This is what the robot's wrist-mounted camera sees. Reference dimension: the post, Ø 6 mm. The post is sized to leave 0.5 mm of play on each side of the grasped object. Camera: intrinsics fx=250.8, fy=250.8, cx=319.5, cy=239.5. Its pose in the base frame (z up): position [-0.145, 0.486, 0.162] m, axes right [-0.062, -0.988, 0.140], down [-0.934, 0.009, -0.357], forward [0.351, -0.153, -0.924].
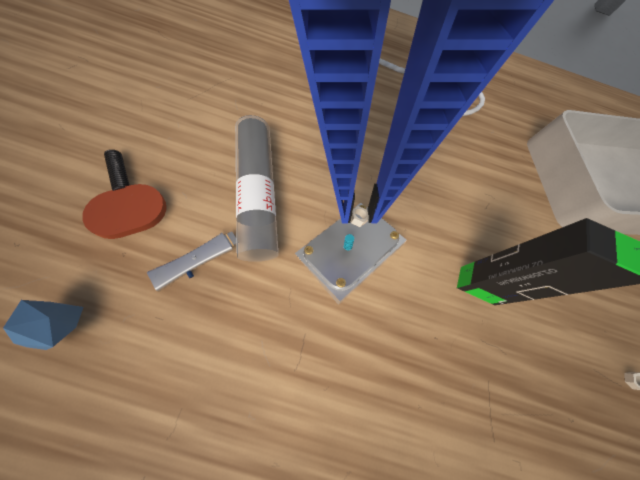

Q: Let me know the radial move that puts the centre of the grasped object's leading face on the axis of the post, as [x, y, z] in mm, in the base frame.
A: [-2.3, 2.8, 0.0]
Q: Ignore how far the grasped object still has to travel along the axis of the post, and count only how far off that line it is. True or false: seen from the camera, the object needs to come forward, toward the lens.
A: True
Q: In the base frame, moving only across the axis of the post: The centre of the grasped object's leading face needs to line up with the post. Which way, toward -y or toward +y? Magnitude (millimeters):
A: +y, 2.8 mm
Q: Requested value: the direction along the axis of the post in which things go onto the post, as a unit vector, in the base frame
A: [-0.17, -0.13, -0.98]
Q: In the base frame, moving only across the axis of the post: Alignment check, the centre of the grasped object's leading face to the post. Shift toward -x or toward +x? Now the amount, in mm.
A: -x, 2.3 mm
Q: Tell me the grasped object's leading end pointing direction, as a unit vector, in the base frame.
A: [-0.15, 0.15, -0.98]
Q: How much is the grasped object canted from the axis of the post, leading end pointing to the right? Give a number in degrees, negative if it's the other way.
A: -15
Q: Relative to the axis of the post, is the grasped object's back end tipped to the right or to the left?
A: right
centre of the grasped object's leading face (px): (357, 219)
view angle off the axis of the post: 31°
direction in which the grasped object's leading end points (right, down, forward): [-0.27, 0.49, 0.83]
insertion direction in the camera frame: [0.00, 0.50, 0.86]
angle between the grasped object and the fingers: 16°
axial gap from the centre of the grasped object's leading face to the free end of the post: 16.8 mm
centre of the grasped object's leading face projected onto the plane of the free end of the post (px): (353, 234)
